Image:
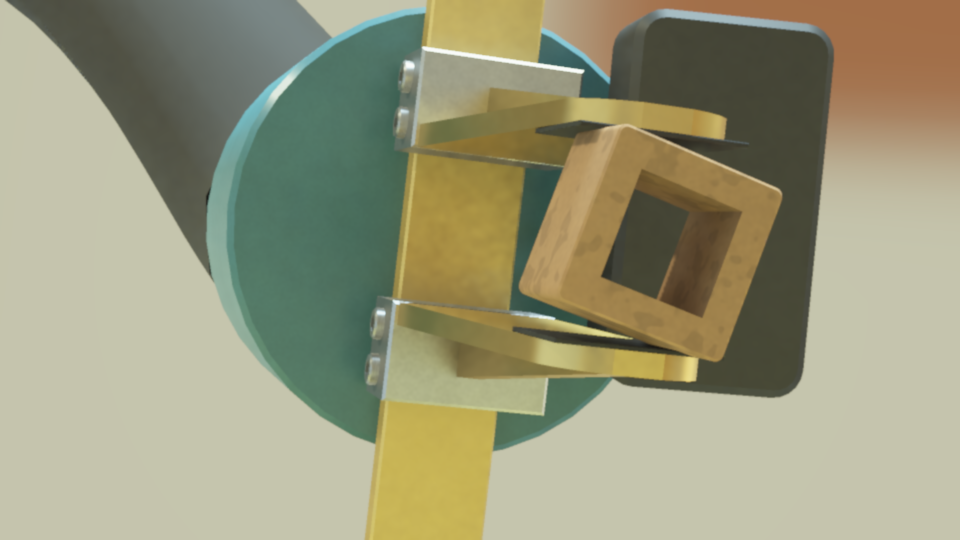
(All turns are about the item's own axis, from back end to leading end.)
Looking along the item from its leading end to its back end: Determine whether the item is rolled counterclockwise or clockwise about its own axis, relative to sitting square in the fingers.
clockwise
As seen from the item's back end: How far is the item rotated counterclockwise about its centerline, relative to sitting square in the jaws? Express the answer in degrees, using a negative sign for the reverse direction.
15
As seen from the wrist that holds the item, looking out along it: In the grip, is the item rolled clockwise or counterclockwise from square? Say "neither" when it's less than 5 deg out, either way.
counterclockwise
